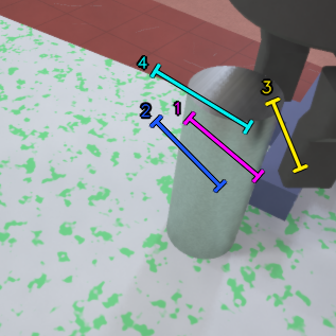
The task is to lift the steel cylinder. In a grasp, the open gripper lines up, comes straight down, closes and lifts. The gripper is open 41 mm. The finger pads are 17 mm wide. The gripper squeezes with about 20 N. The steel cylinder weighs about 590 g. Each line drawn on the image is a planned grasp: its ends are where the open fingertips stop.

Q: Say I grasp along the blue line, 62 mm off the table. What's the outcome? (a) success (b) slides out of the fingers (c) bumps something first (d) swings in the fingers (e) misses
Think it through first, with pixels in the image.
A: Open fingertips: [156, 121] and [220, 186]
Way in: clear.
The fingers overlap it by 21 mm from their tips.
They meet a corner or a slope.
That's too steep for friction to hold.
Answer: b
